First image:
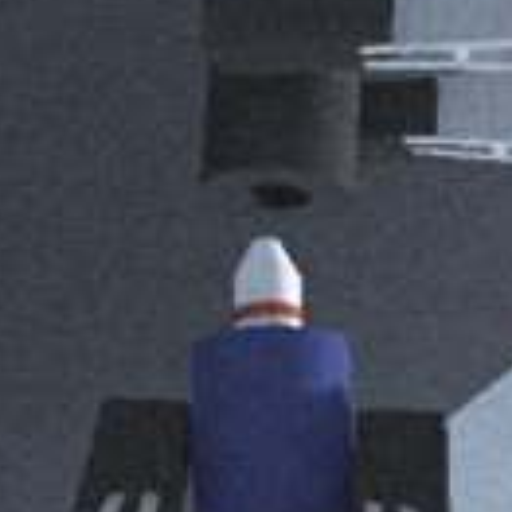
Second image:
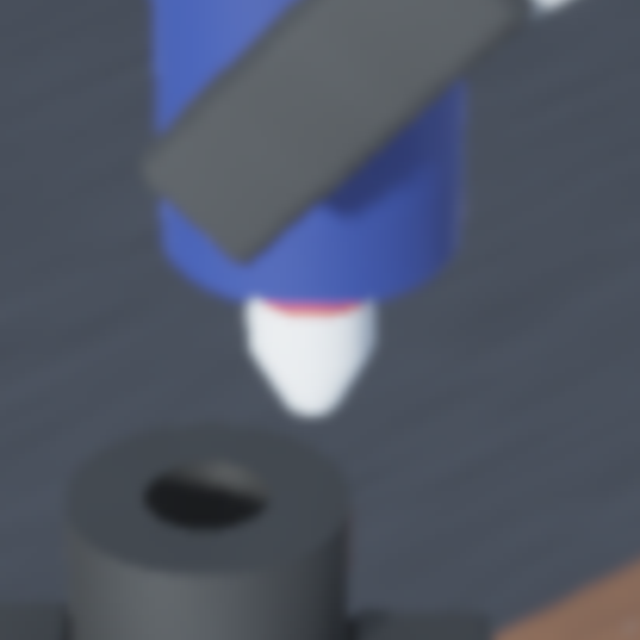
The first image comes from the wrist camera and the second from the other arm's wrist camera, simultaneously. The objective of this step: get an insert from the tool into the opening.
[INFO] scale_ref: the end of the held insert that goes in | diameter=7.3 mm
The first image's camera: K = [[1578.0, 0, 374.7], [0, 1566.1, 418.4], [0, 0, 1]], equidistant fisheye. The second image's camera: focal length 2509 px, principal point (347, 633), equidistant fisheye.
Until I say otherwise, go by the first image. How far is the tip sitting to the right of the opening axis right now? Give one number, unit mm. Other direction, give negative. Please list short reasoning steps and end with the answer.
Tip at (265, 243), opening at (276, 196)
Gap along the axis ≈ 8.2 mm
Pushed straight in, it lands at (269, 175)
Its miss has a component of 8.6 px left
Scale that way ≈ 8.61 px/mm
Offset = 8.6 / 8.61 = 1.0 mm
Answer: -1.0
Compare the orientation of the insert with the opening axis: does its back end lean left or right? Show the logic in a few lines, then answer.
Tip at (265, 243)
20 mm back along its center line: (271, 414)
If it were straight, that would be at (254, 415)
The difference has a component of 16.5 px right
At about 9.15 px/mm, that's 16.5 / 9.15 = 1.8 mm
Its back end leans asin(1.8 / 20) = 5° that way, so its tip points left
Answer: Right
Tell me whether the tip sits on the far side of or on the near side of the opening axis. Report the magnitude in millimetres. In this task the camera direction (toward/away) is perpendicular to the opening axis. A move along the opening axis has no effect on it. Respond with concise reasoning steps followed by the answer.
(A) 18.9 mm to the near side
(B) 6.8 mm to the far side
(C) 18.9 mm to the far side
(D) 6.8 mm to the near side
The first image: tip at (265, 243), opening at (276, 196)
The second image: tip at (313, 396), opening at (207, 496)
Let g be the gap along the axis, d the offset away from the first image's camera, and s the offset to the right in the first image
s ≈ -1.0 mm
In the first image it looks 5.3 mm out along the axis: 0.94 g + 0.35 d = 5.3
In the second image it looks 6.7 mm across the axis (right is positive): -0.93 d - 0.37 s = 6.7
Solving: g = 8.2 mm, d = -6.8 mm
Answer: D
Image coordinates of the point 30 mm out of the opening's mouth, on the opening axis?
(261, 443)
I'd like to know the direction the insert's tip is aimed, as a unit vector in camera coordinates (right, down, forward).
[-0.05, -0.97, 0.22]
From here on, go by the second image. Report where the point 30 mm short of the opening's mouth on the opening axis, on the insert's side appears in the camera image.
(200, 62)
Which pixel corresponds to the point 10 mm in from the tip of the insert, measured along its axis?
(312, 259)
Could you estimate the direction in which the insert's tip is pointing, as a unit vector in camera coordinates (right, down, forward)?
[0.00, 0.76, 0.65]
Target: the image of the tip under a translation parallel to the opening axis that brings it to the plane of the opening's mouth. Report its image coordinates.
(312, 507)
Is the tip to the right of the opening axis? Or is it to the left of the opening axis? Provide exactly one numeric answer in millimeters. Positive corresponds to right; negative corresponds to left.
6.7
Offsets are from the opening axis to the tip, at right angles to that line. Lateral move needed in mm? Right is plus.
-6.7 mm
